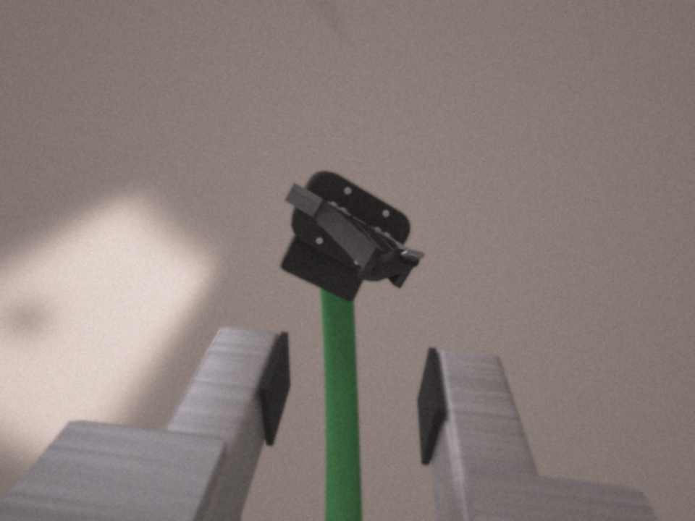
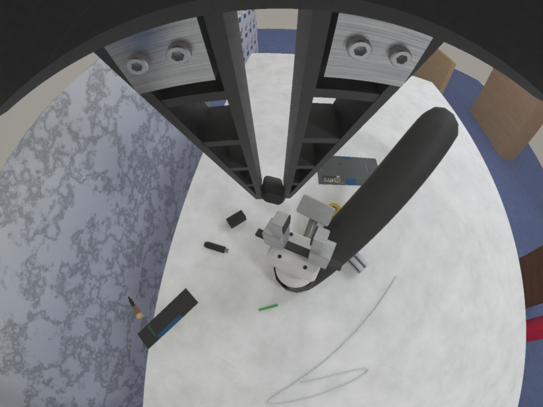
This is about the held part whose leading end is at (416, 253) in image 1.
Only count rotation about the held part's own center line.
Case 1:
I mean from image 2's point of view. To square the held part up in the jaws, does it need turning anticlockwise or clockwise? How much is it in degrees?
16.0° anticlockwise
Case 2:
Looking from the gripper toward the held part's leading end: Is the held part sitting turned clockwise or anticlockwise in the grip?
clockwise
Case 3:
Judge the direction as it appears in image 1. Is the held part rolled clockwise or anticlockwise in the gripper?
anticlockwise
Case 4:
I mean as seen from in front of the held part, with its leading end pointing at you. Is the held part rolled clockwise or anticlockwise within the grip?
anticlockwise
